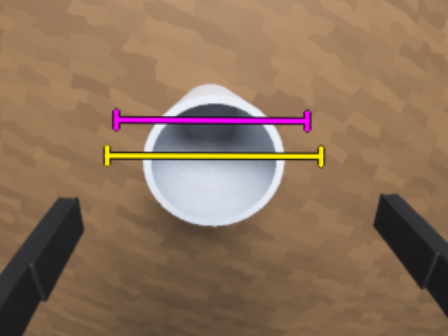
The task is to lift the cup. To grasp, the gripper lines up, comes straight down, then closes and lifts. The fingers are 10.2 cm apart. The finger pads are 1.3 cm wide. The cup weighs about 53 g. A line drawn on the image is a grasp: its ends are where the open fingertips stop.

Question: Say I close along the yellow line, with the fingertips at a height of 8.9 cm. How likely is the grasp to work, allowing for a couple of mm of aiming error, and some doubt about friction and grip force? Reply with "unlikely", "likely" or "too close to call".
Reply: likely
